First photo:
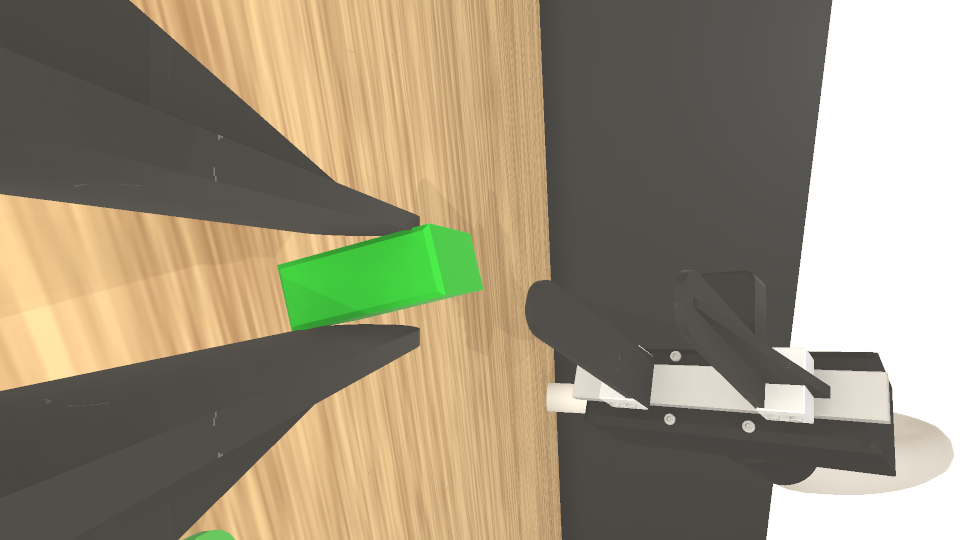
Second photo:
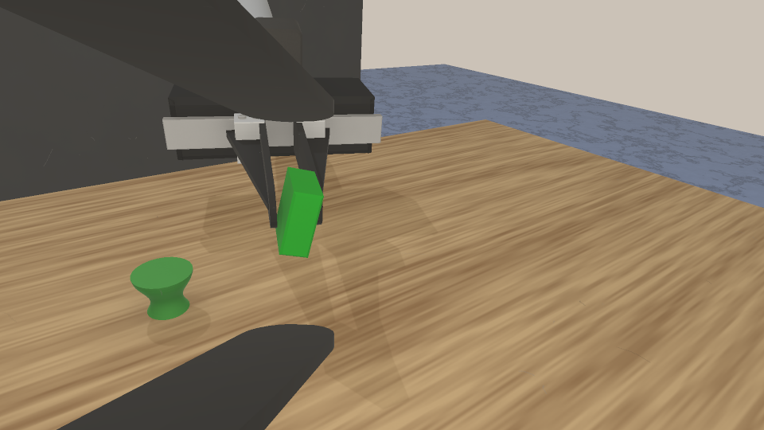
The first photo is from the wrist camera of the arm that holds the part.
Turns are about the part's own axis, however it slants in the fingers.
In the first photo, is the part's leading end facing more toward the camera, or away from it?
Away

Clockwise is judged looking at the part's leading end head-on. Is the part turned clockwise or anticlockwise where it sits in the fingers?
Clockwise

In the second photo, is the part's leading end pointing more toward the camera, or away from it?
Toward

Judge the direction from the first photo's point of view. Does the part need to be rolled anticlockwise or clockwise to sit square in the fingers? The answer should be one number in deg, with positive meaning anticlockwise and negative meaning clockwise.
-14
